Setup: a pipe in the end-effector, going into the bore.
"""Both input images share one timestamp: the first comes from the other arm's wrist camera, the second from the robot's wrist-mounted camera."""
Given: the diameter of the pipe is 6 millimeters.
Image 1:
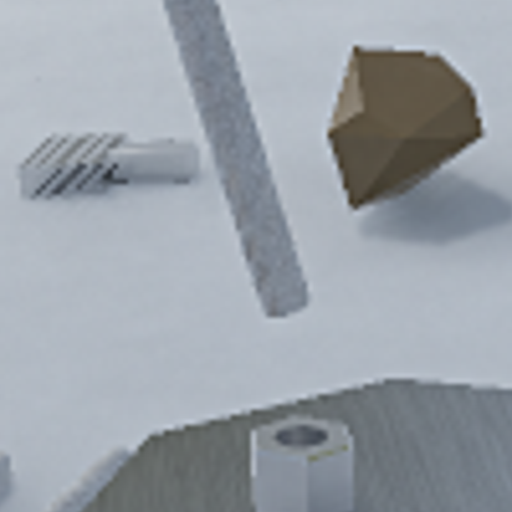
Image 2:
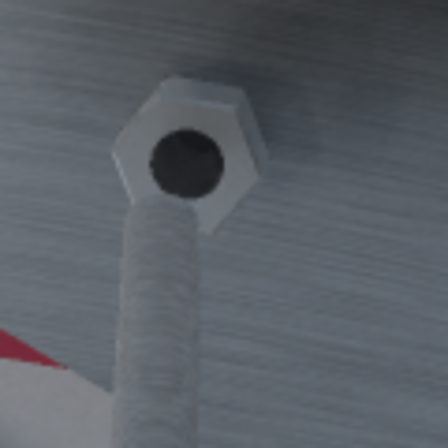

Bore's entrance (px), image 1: [300, 436]
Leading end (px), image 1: [286, 304]
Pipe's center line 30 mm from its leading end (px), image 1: [216, 85]
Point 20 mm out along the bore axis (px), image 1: [295, 283]
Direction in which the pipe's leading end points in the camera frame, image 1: [0.29, 0.88, 0.37]
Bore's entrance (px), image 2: [187, 164]
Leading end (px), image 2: [162, 225]
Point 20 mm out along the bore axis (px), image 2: [164, 221]
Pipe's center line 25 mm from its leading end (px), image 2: [155, 405]
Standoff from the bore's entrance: 17.3 mm
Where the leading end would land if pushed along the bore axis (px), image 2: [182, 176]
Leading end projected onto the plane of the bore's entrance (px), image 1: [291, 436]

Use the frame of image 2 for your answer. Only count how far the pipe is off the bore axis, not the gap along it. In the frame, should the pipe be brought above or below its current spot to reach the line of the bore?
Above

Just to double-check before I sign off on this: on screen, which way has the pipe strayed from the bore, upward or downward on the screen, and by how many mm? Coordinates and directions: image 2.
Downward, 1.1 mm

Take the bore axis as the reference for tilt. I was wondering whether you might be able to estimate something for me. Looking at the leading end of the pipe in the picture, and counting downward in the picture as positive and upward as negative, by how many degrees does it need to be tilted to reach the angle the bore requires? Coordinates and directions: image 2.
+15°

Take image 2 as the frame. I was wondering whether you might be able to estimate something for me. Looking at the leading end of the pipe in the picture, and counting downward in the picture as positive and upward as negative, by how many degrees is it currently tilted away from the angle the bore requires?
-15°

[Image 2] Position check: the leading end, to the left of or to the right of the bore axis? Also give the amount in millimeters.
Left, 0.4 mm

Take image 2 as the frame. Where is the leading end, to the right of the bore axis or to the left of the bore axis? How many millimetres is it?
Left, 0.4 mm
